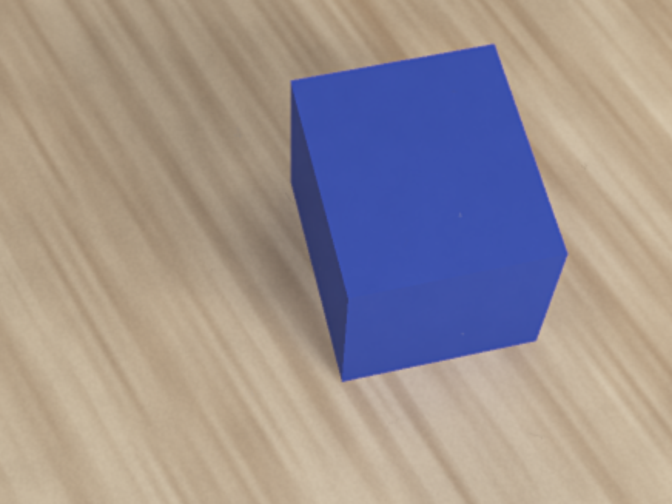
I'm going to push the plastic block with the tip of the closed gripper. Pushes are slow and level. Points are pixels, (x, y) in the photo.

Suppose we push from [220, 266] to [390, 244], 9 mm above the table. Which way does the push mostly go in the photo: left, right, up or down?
right

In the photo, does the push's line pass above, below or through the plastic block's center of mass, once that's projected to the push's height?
Through it

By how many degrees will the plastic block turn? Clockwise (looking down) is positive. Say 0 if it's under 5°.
0
